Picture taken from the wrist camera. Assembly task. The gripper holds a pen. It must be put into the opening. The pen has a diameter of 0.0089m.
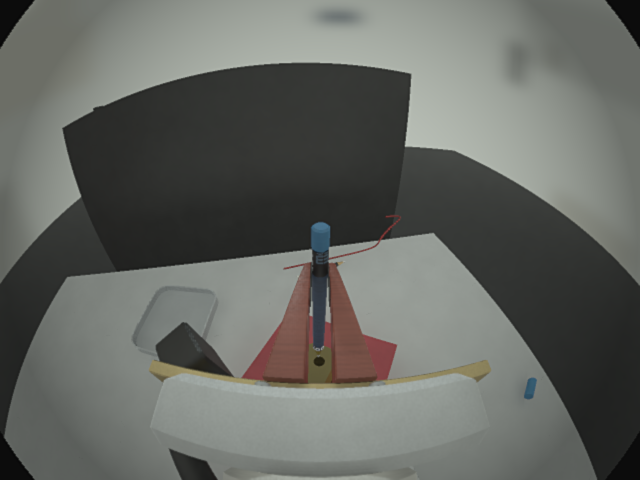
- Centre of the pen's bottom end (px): [318, 356]
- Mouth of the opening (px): [319, 361]
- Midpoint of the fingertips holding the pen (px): [319, 265]
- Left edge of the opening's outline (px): [313, 361]
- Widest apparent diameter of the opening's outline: 11 px
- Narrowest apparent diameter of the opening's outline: 10 px
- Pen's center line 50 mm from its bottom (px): [318, 325]
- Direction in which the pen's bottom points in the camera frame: [-0.02, 0.83, 0.56]
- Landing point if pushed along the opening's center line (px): [318, 361]
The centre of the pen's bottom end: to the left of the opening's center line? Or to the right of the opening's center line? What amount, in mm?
Left, 1 mm
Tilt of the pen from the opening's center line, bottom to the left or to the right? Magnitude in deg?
Left, 1 deg
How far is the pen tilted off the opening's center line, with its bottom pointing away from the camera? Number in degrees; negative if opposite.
-1
